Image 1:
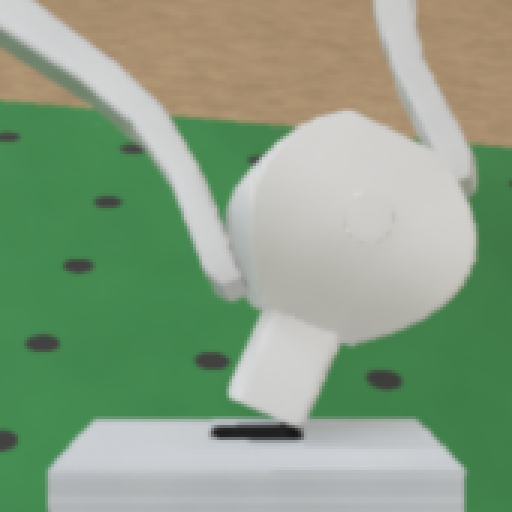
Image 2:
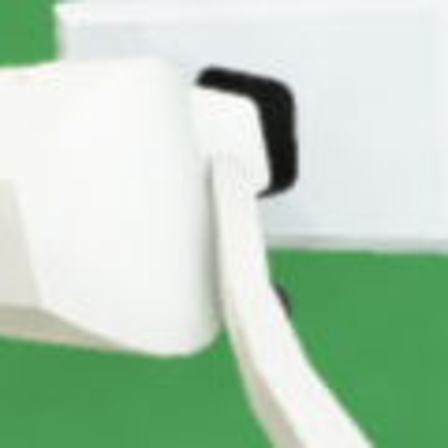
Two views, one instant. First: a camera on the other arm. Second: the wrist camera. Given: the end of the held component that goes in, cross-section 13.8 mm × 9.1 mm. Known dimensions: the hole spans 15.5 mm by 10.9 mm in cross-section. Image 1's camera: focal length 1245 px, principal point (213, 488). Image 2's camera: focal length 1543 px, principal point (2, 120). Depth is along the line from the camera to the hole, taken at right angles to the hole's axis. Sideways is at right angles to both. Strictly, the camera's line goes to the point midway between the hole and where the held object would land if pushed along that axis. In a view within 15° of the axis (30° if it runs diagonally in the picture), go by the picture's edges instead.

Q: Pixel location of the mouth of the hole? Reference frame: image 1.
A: (256, 431)

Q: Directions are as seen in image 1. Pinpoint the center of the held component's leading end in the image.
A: (262, 410)

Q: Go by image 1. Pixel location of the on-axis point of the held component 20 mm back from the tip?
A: (327, 263)

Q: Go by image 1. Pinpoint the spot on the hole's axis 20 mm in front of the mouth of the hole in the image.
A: (256, 270)

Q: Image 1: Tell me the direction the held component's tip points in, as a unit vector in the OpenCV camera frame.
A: [-0.40, 0.91, 0.08]

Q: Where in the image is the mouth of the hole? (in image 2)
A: (246, 136)

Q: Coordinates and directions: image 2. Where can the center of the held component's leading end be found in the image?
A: (233, 144)

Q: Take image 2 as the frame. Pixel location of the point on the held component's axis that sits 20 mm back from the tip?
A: (108, 194)

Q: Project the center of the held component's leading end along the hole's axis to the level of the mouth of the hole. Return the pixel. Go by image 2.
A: (240, 140)

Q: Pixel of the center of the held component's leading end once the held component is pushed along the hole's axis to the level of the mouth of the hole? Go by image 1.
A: (262, 431)

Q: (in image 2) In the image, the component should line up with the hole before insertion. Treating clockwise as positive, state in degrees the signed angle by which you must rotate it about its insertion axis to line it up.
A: +6.4°

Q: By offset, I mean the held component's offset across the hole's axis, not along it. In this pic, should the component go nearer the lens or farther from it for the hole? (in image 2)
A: Nearer

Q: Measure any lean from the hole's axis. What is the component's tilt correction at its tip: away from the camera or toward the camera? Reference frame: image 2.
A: The tip needs 24.1° away from the camera.

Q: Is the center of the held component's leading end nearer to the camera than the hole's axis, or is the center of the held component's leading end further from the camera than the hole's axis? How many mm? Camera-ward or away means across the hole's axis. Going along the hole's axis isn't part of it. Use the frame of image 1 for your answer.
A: 0 mm
